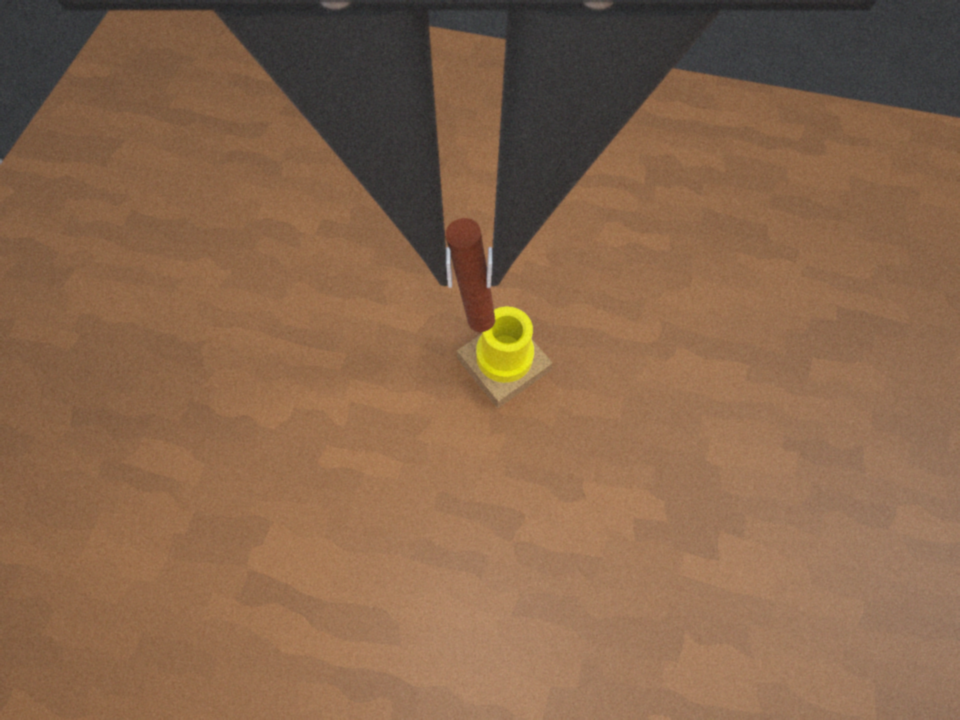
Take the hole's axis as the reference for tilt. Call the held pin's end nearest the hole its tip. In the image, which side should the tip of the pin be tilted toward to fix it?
Left

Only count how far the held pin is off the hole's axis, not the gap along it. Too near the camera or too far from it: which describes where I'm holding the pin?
Too near the camera.

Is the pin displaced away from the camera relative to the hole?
No

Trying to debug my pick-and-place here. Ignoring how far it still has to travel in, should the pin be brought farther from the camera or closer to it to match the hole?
Farther

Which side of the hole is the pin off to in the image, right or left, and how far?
Left, 9 mm
